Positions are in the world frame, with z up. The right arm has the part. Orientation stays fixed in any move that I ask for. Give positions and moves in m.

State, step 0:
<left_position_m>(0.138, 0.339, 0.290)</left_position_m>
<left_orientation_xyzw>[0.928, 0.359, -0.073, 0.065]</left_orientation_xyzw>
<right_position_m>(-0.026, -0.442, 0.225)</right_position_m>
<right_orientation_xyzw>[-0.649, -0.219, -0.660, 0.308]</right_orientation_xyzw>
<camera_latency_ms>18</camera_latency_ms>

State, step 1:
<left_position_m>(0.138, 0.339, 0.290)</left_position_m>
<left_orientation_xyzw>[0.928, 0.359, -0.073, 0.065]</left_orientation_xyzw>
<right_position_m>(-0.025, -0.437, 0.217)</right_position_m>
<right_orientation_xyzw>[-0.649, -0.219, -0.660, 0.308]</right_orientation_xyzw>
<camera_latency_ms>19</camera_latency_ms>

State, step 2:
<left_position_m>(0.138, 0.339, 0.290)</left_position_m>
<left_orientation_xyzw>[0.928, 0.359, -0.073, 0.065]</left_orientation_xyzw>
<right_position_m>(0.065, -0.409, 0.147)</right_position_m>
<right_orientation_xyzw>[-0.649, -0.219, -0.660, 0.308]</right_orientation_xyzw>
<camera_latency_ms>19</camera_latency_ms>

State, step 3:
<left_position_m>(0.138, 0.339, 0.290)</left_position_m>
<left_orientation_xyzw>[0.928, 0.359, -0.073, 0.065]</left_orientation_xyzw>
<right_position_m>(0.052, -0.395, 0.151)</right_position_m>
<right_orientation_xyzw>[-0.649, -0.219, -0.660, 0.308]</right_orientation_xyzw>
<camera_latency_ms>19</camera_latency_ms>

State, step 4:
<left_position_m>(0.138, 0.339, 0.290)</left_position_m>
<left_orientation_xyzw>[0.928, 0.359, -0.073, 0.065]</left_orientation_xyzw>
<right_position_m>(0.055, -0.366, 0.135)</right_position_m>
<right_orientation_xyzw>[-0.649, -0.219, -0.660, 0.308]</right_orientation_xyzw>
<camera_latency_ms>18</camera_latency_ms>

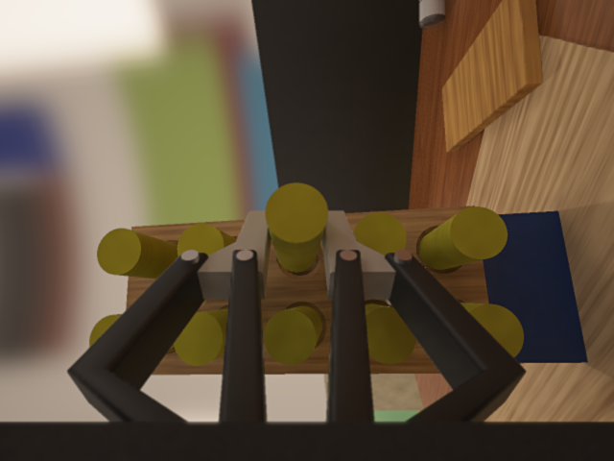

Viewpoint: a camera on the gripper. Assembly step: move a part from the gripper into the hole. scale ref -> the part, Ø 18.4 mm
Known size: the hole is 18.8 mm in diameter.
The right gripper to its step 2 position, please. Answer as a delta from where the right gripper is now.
(0.010, -0.043, 0.012)
